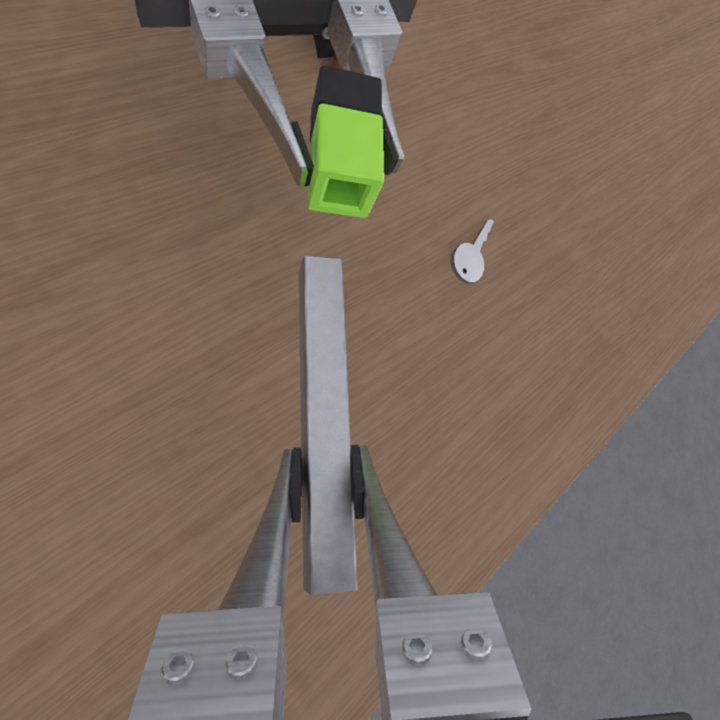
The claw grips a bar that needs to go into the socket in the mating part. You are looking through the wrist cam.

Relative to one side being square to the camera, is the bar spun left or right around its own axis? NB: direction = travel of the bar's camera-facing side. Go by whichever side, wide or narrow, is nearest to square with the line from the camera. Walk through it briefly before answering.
Across its leading end, its midline runs from (300, 265) to (338, 268)
Square to the camera, that would run from (300, 267) to (338, 267)
So it's rolled about 11° right
Final answer: Right
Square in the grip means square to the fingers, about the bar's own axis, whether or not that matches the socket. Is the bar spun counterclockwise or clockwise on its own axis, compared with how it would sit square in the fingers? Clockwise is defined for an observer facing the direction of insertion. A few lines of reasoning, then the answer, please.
Across its leading end, its midline runs from (300, 265) to (338, 268)
Square in the fingers, that would run from (300, 267) to (338, 267)
So it's rolled about 12° clockwise
Final answer: Clockwise
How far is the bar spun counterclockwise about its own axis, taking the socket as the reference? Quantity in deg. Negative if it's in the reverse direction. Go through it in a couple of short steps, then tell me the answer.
Across its leading end, its midline runs from (300, 265) to (338, 268)
Matched to the socket, that would run from (300, 265) to (338, 268)
So it's rolled about 0°
Final answer: 0
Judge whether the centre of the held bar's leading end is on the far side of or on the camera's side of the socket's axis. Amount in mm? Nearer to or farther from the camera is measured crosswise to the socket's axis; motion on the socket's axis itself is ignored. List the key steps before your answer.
Leading end at (319, 267), socket at (344, 196)
Gap along the axis ≈ 21.3 mm
Pushed straight in, it lands at (321, 197)
Its miss has a component of 2.6 px away from the camera
Scale that way ≈ 2.28 px/mm
Offset = 2.6 / 2.28 = 1.1 mm
Final answer: Far side, 1.1 mm
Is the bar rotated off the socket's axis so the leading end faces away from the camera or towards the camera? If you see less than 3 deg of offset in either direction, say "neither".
neither
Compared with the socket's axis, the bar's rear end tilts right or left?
Right
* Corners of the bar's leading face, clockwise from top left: (303, 255), (342, 259), (334, 277), (298, 275)
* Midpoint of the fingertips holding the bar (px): (326, 458)
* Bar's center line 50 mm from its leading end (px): (325, 461)
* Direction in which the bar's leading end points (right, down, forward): [-0.05, -0.95, 0.31]
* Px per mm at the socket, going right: 3.7
